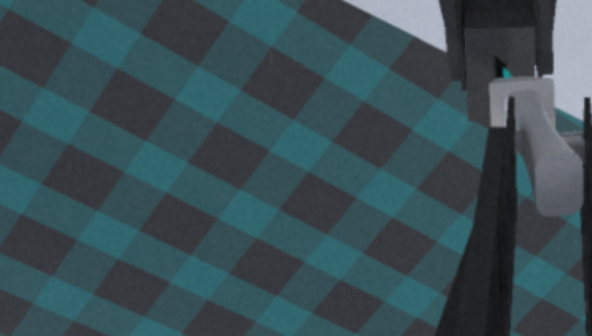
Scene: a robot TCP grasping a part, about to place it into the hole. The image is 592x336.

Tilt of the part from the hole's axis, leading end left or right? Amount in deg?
7° left
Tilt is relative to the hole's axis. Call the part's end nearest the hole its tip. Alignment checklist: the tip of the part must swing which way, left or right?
right
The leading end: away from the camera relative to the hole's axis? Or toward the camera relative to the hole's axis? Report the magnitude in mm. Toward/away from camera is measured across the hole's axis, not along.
0.7 mm away
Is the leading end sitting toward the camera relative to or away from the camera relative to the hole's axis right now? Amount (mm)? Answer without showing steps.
0.7 mm away
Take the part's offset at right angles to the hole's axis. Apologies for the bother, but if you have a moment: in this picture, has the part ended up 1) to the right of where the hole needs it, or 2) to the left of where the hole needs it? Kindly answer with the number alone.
1
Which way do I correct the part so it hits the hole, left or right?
left
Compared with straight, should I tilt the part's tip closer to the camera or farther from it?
Closer to the camera.
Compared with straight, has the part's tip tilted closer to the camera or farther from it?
Farther from the camera.
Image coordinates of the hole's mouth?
[500, 75]
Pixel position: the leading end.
[507, 83]
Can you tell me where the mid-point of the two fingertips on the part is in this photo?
[549, 156]
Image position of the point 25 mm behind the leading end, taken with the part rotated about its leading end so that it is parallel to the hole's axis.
[507, 160]
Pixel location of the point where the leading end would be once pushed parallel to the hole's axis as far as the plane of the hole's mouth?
[507, 78]
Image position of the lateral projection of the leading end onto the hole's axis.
[500, 80]
